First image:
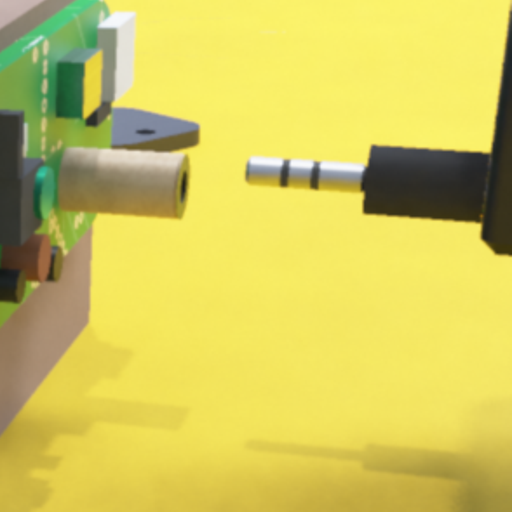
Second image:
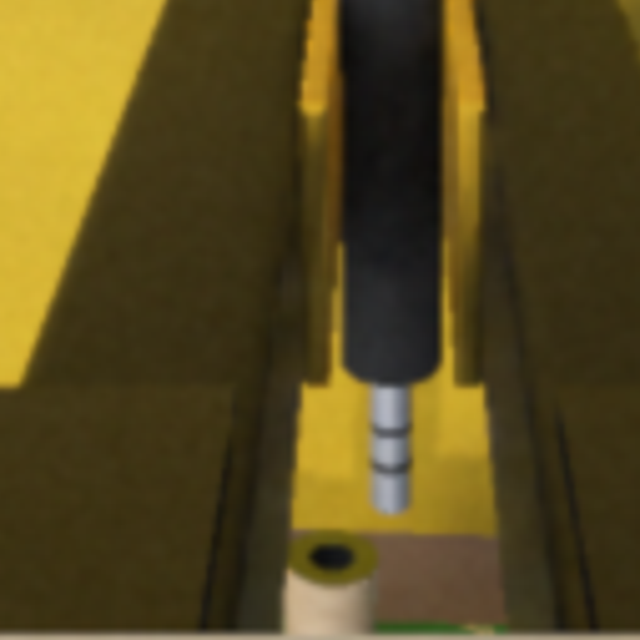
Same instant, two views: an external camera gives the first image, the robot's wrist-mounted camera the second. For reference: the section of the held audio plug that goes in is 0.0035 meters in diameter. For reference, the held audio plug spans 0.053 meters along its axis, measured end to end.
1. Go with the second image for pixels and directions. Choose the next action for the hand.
Tilt the held audio plug's rear end 2° right, pivoting on its leading end. Move the held audio plug 5 mm left and 4 mm farther from the camera. Then slide it straight in.
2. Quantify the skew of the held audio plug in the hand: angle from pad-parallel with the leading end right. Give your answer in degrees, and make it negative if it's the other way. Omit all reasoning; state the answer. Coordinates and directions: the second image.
0
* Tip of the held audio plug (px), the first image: (246, 170)
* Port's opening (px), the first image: (183, 187)
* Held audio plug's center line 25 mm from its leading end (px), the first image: (465, 186)
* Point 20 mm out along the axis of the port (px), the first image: (348, 198)
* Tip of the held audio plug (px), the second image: (391, 506)
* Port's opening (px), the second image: (332, 557)
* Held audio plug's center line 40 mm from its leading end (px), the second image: (391, 64)
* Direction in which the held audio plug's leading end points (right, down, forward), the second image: [0.00, 0.93, 0.37]
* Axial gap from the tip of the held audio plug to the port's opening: 8 mm
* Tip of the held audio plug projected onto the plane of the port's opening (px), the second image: (387, 587)
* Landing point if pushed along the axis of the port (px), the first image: (176, 166)
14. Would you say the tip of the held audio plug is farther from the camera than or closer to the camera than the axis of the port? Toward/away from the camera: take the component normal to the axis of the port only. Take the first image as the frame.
Closer
